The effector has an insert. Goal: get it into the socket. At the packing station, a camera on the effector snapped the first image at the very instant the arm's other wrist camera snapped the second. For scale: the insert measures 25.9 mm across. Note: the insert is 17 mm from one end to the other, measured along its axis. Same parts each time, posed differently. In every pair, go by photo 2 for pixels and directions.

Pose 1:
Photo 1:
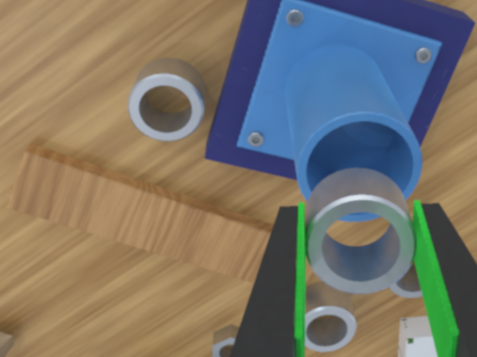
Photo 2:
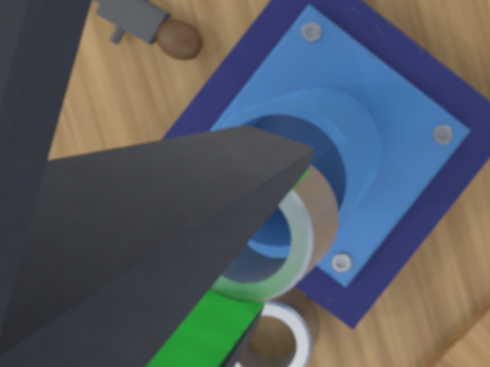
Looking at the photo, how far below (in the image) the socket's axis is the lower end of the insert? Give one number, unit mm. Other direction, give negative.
4.6
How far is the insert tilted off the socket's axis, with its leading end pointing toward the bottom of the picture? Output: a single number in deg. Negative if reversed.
-3
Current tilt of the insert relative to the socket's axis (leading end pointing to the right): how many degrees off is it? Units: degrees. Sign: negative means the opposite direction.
9

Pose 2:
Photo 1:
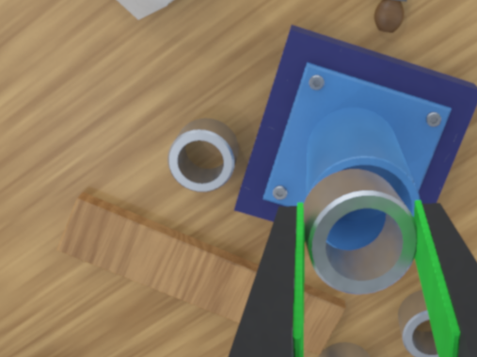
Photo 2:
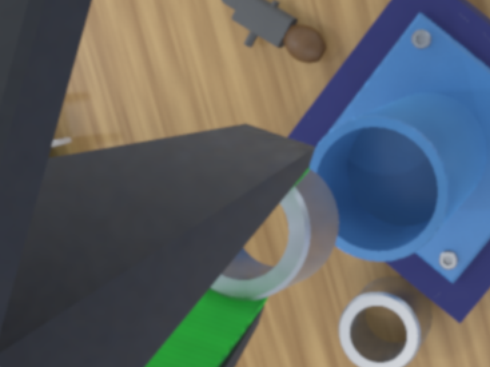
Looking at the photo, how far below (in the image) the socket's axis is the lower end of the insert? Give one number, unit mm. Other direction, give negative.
1.2
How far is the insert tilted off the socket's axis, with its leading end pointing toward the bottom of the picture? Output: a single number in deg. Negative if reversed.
8
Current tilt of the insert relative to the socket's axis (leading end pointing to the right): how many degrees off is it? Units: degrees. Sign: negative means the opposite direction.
0
